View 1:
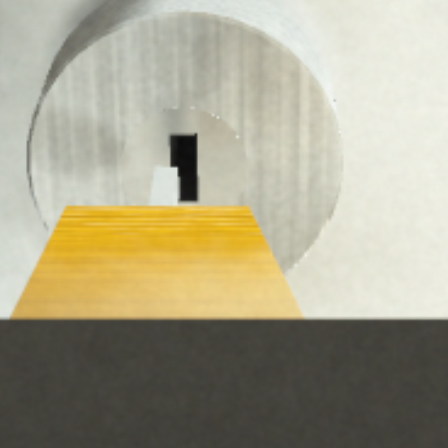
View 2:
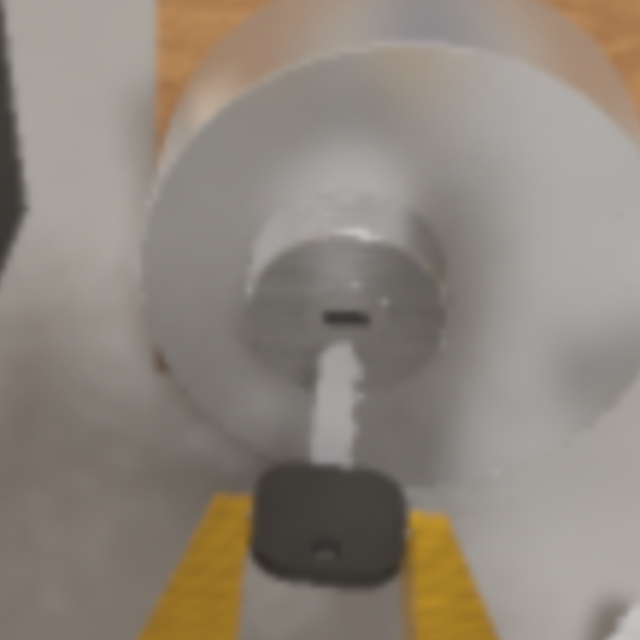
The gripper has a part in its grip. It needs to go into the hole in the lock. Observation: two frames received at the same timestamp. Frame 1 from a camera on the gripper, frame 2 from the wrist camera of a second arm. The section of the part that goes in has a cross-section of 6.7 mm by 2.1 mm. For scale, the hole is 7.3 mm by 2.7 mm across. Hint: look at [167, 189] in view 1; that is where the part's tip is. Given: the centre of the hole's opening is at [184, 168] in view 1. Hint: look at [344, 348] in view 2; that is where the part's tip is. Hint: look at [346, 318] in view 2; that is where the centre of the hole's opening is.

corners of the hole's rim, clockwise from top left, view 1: [169, 133], [196, 133], [198, 202], [171, 202]
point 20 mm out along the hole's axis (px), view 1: [176, 250]
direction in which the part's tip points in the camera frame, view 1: [0.04, -0.44, 0.90]
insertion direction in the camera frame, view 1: [0.04, -0.47, 0.88]
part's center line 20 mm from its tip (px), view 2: [336, 433]
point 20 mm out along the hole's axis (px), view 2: [343, 399]
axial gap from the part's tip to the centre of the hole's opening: 5.9 mm
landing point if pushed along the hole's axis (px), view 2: [345, 325]
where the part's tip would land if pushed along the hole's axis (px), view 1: [170, 167]
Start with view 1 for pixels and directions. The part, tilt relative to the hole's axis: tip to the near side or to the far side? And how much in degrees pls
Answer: 2° to the far side
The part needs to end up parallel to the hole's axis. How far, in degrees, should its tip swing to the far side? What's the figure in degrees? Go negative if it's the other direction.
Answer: -2
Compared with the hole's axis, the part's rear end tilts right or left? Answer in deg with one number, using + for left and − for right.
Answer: 0
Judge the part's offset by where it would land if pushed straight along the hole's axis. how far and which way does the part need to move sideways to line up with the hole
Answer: 1.4 mm right
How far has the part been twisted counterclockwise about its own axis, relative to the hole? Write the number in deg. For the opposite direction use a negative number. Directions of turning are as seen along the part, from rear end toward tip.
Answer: -2
